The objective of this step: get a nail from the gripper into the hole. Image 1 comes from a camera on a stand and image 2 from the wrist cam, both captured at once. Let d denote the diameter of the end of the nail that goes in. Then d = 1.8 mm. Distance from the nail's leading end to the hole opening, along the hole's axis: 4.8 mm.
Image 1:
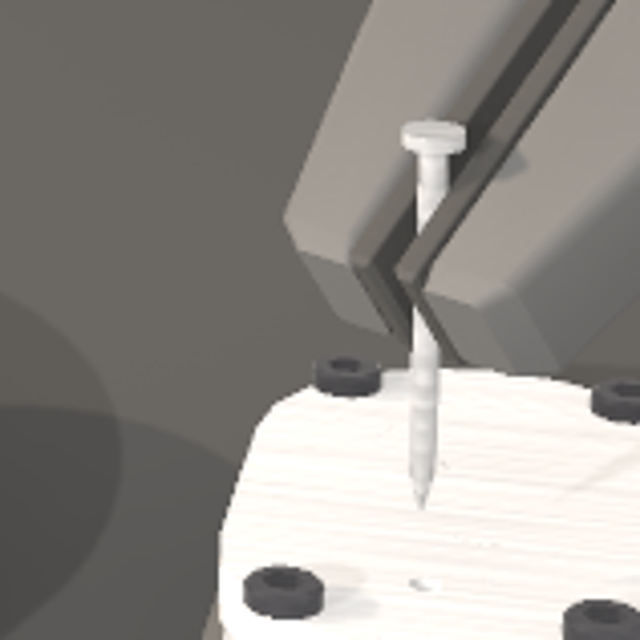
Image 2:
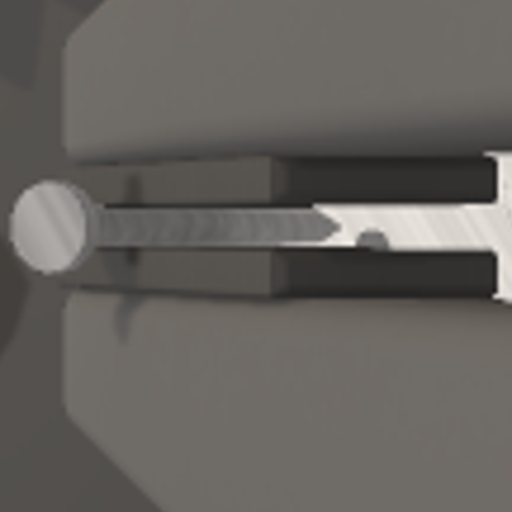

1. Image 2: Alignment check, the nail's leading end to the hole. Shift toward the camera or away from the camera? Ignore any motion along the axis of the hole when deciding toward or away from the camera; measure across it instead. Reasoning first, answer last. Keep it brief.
Image 2: tip at (339, 227), hole at (372, 249)
Image 1: tip at (420, 509), hole at (425, 584)
Let g be the gap along the axis, d the offset away from image 2's camera, and s the offset downward in image 2
s ≈ -1.2 mm
In image 2 it looks 1.6 mm out along the axis: 0.47 g + 0.88 d + 0.01 s = 1.6
In image 1 it looks 4.9 mm out along the axis: 0.91 g - 0.33 d - 0.25 s = 4.9
Solving: g = 4.8 mm, d = -0.7 mm
Answer: away
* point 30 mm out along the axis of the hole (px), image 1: (441, 157)
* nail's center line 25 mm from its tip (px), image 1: (433, 153)
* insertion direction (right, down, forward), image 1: [0.02, 0.97, 0.24]
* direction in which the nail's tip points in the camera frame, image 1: [0.02, 0.97, 0.24]
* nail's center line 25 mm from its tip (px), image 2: (67, 227)
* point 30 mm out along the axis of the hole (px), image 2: (52, 253)
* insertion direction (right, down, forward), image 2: [0.65, 0.00, 0.76]
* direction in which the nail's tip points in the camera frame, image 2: [0.65, 0.00, 0.76]
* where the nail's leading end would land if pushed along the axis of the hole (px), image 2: (384, 227)
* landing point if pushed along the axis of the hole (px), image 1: (418, 576)
